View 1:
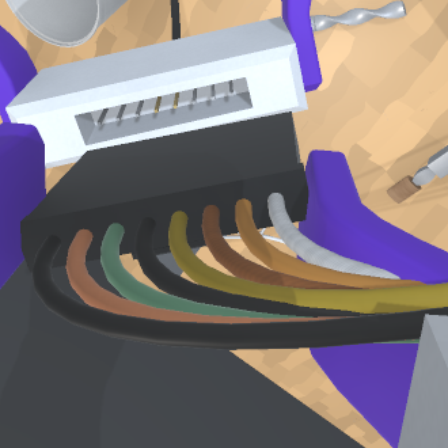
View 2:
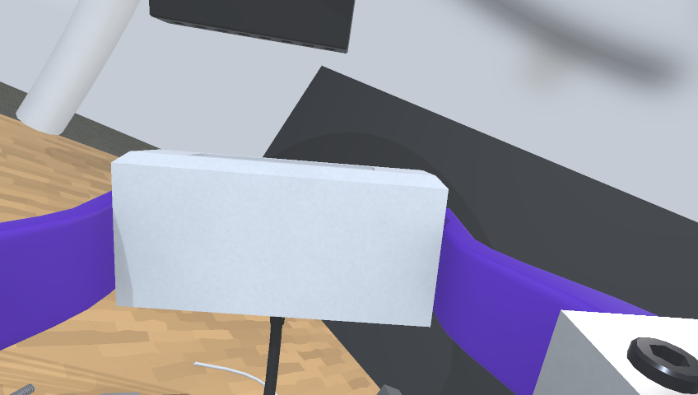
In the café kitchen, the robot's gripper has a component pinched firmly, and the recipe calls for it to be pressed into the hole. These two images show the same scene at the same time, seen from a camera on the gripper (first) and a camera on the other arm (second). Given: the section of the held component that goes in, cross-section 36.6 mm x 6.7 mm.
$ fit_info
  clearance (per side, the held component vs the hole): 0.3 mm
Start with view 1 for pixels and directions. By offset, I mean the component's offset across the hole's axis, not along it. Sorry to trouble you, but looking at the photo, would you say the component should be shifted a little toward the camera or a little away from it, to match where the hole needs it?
away
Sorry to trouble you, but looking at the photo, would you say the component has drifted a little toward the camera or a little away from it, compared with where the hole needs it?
toward
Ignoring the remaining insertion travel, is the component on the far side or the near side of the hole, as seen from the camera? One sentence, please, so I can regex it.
It is on the near side.
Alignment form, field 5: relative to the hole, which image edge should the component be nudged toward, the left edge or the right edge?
Left edge
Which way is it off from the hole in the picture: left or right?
Right
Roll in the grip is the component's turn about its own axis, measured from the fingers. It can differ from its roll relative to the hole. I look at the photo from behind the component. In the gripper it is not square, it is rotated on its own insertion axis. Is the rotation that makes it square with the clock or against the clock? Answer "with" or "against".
with
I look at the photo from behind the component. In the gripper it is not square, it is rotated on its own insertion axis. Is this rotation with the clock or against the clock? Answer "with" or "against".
against
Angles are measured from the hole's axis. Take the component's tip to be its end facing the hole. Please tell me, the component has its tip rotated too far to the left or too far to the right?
Too far to the right.
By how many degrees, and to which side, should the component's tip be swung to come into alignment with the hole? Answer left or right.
7 degrees, left
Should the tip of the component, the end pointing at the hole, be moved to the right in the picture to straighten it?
No
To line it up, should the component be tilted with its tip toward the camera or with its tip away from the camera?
Tilt it 4° with its tip toward the camera.
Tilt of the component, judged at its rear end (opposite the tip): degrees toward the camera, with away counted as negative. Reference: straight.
4°
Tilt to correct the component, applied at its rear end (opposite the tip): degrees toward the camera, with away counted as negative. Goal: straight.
-4°
